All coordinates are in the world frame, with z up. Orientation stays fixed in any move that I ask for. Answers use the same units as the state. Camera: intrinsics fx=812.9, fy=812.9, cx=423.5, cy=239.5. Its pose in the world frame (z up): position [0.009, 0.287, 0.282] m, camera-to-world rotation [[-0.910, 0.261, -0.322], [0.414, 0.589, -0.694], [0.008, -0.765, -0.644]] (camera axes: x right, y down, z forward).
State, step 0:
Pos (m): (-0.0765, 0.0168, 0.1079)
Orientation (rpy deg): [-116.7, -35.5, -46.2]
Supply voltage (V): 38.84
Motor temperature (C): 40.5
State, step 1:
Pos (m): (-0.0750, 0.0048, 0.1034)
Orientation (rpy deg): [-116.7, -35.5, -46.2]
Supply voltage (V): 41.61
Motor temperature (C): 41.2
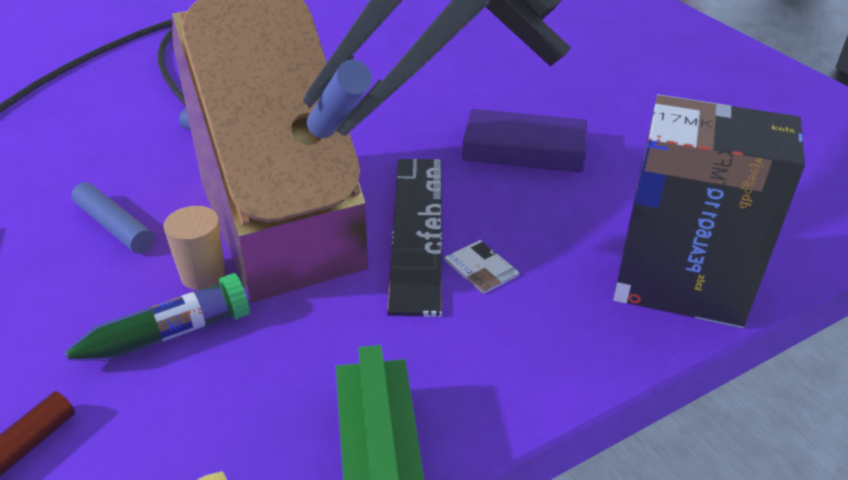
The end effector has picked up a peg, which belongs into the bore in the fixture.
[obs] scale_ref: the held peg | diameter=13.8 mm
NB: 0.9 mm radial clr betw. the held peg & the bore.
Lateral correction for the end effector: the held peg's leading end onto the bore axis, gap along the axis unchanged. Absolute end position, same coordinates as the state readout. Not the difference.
(-0.0706, 0.0031, 0.1049)
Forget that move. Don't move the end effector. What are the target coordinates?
(-0.0750, 0.0048, 0.1034)
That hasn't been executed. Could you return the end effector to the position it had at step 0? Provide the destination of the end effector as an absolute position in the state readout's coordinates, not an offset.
(-0.0765, 0.0168, 0.1079)
